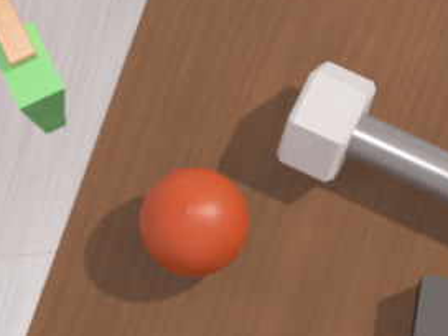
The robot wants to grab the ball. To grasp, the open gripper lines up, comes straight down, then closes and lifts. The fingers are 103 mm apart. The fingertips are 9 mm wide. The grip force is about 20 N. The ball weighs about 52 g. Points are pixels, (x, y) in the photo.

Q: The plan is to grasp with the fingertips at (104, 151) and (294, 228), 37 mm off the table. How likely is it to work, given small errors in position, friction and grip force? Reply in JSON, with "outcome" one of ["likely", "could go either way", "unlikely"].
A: {"outcome": "could go either way"}
